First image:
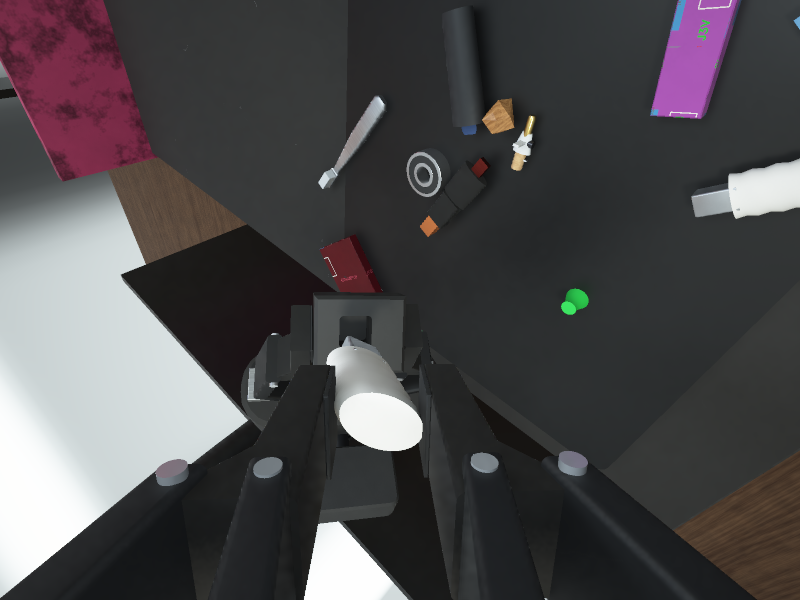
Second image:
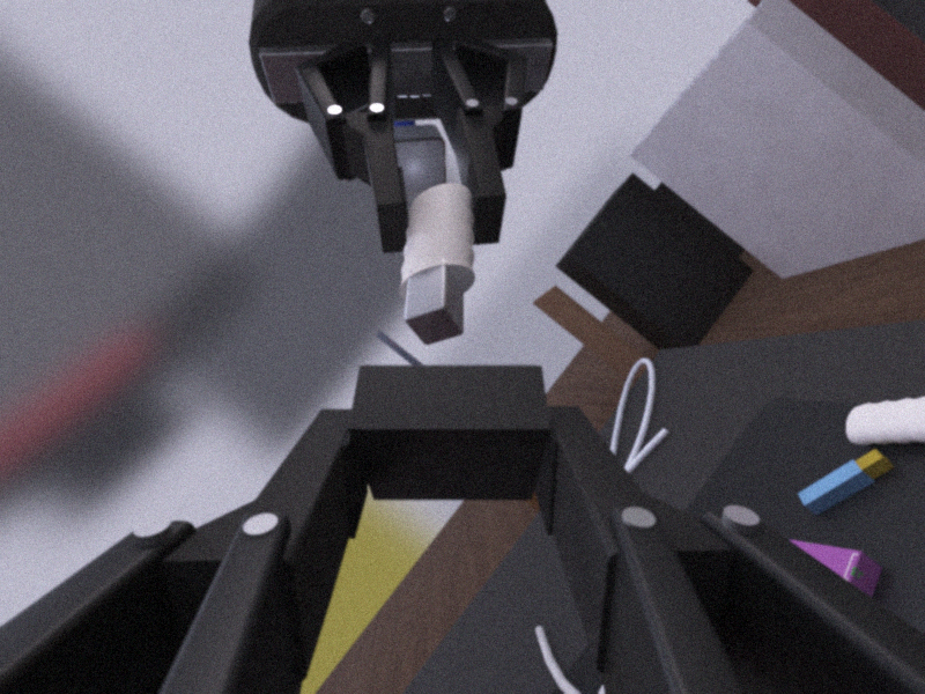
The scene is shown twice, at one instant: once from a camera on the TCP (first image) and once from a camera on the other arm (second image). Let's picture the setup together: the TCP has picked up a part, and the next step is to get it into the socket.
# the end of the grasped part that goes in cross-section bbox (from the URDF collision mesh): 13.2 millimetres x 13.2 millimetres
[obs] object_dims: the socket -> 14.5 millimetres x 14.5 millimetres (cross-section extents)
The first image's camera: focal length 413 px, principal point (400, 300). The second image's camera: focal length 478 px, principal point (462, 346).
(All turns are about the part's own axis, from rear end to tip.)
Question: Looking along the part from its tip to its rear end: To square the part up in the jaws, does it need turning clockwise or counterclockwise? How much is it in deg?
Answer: 27 degrees clockwise
